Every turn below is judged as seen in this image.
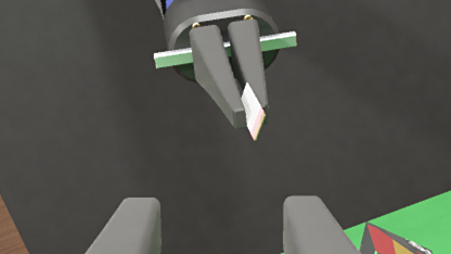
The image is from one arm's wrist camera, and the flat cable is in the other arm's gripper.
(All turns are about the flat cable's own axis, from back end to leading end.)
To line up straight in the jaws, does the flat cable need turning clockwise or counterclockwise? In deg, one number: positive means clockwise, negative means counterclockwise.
-26.6
